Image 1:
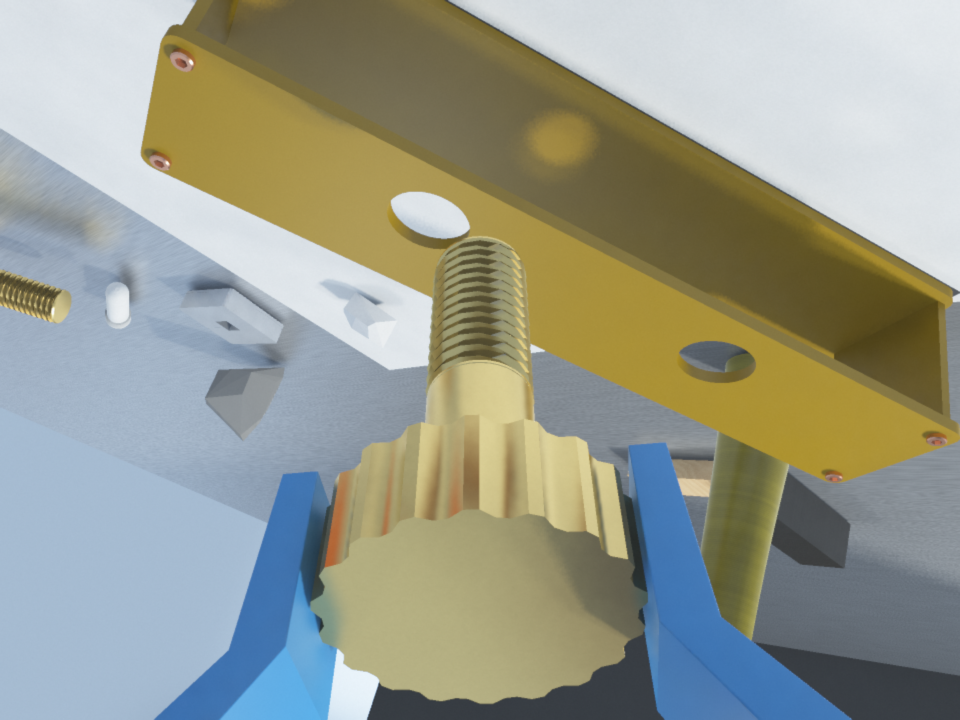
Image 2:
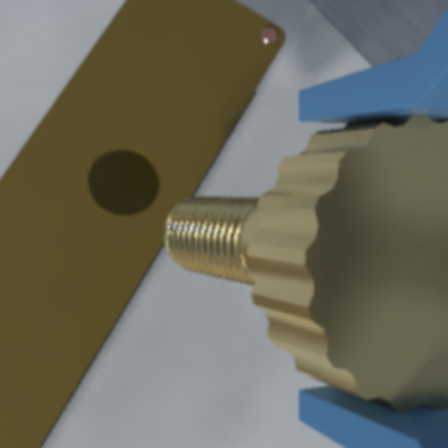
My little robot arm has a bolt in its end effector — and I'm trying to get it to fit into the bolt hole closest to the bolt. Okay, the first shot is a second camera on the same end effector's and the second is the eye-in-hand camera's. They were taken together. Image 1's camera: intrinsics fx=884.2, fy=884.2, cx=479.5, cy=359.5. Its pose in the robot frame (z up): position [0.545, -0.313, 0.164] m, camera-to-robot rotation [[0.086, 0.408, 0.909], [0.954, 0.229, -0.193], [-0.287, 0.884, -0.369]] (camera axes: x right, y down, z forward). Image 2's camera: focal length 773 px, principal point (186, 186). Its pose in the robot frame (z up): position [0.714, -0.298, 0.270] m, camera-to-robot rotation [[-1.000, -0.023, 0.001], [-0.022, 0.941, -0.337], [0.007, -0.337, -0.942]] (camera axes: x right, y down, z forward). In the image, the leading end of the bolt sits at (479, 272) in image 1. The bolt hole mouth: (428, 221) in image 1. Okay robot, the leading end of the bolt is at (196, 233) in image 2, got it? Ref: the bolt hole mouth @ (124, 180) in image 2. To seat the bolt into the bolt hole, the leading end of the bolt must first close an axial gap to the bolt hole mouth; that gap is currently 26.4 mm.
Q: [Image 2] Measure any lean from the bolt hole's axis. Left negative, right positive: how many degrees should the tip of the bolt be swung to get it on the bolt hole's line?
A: 17°
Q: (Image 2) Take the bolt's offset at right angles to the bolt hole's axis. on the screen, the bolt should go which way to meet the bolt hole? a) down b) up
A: b
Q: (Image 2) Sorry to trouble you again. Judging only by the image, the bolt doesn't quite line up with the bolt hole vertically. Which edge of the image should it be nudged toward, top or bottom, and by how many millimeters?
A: Top, 21 mm
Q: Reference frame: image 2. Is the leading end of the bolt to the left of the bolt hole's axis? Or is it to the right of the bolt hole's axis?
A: right
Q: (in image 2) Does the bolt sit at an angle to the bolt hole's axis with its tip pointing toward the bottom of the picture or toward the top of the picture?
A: up
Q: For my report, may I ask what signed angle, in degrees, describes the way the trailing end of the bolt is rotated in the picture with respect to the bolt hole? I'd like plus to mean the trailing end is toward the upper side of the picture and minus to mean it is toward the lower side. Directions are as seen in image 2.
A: -14°
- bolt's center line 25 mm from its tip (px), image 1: (479, 346)
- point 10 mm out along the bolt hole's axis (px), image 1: (417, 252)
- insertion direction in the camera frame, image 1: [0.23, -0.84, 0.50]
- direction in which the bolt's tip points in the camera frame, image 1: [0.00, -0.65, 0.76]
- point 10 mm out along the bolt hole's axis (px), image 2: (126, 171)
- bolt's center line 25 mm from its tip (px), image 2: (243, 239)
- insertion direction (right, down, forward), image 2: [-0.14, 0.26, 0.96]
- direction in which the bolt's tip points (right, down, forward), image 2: [-0.42, 0.00, 0.91]
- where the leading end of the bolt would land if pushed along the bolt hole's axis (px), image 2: (182, 251)
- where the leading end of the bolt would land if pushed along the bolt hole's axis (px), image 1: (505, 182)
